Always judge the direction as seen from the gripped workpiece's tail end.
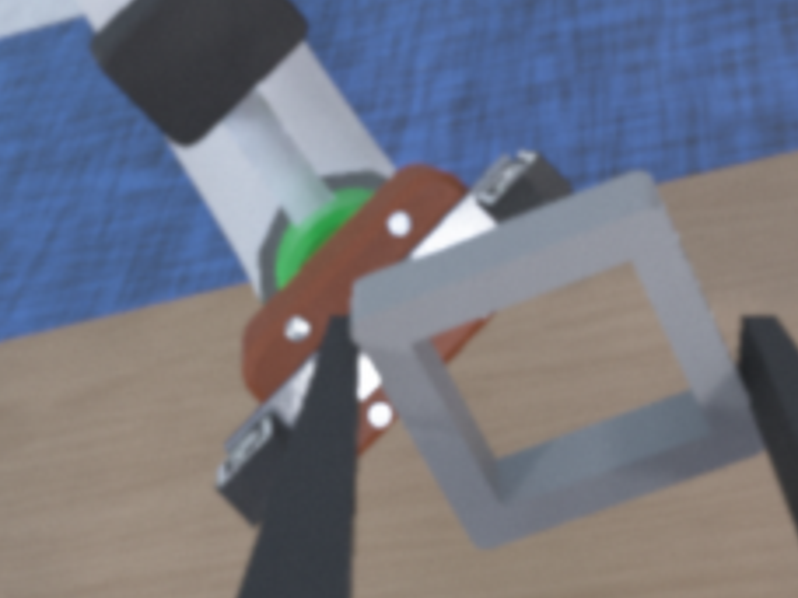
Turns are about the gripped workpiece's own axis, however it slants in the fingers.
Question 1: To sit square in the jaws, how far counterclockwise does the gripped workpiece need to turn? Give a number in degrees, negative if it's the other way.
-25

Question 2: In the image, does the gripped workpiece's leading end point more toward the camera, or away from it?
Away
